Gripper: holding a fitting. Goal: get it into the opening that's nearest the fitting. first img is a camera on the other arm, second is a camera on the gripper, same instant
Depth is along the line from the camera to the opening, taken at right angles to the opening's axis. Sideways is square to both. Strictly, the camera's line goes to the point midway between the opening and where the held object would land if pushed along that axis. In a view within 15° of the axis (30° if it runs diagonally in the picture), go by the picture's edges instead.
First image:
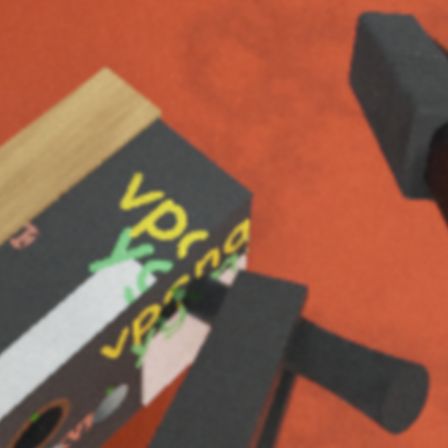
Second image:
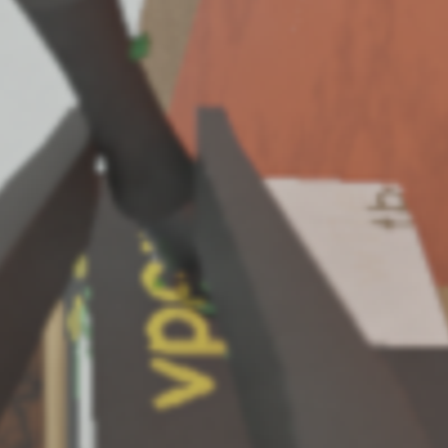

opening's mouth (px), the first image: (173, 308)
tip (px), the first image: (199, 295)
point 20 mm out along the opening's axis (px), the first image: (233, 362)
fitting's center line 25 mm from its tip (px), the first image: (273, 332)
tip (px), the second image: (185, 249)
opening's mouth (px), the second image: (211, 287)
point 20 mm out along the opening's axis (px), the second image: (235, 209)
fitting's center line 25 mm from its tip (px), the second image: (141, 152)
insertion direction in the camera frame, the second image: [-0.18, 0.78, 0.59]
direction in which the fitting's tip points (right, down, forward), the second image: [0.28, 0.75, 0.60]
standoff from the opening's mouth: 0.36 cm
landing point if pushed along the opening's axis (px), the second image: (181, 263)
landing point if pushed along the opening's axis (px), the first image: (188, 285)
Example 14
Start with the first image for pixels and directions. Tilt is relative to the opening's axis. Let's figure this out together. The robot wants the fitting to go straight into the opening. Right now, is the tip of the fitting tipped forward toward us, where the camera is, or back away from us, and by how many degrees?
Back away from us, 25 degrees.
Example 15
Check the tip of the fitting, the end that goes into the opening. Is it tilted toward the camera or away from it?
Away from it
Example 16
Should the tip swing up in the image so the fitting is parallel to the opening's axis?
yes
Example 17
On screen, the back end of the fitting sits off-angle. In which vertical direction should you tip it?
Down
